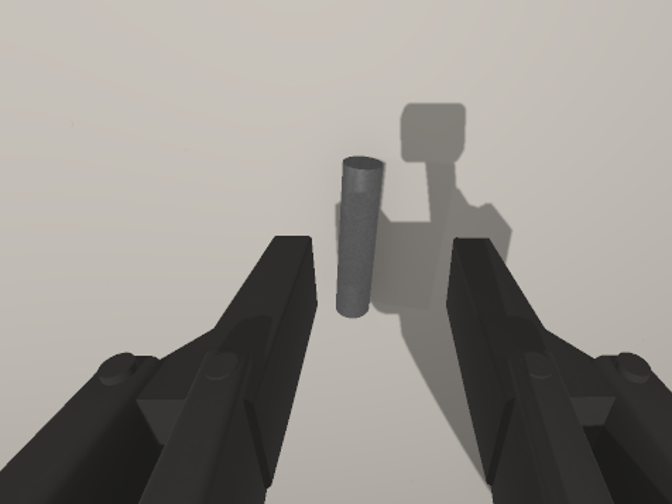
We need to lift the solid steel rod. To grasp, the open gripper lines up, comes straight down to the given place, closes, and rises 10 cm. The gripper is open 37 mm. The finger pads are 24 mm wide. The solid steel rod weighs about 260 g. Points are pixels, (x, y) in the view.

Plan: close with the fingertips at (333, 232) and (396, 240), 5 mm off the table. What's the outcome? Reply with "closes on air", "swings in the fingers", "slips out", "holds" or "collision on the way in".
holds
